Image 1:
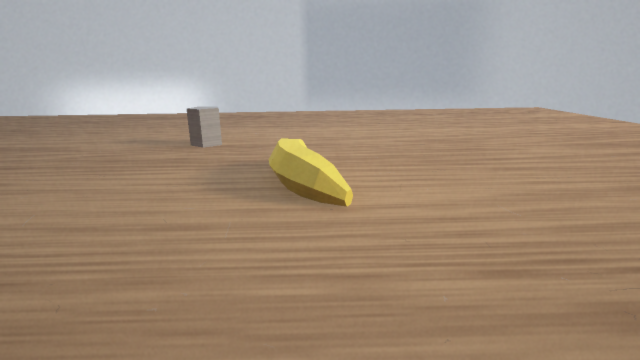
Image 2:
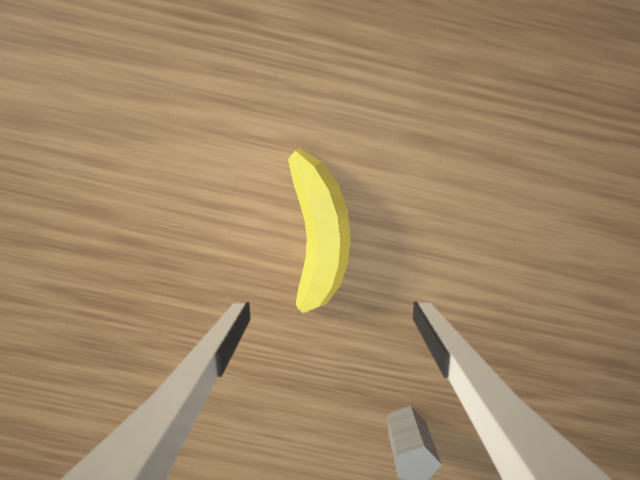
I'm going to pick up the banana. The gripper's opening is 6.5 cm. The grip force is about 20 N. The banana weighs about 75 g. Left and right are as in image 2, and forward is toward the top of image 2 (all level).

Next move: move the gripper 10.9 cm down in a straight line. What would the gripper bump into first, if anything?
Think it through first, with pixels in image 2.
Path of the gripper's tip: (330, 310) to (330, 243)
Height above the table: 14.1 cm to 3.2 cm
Nothing is in the way.
Answer: Nothing
